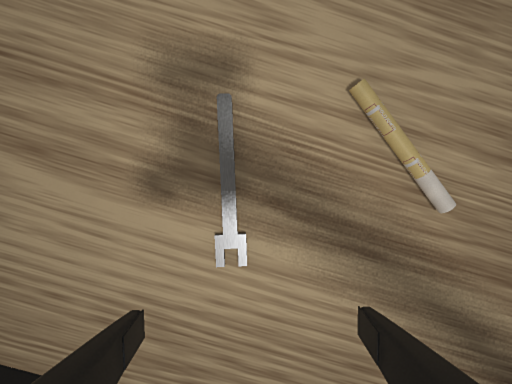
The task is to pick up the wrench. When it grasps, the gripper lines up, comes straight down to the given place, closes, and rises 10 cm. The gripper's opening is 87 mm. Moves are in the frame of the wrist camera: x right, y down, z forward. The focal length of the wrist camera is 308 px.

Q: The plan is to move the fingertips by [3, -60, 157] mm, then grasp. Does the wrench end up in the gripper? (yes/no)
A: yes

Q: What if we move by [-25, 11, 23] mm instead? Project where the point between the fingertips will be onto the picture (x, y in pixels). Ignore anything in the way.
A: [201, 325]

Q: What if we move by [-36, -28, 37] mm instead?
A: [184, 238]

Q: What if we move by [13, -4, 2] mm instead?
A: [283, 310]
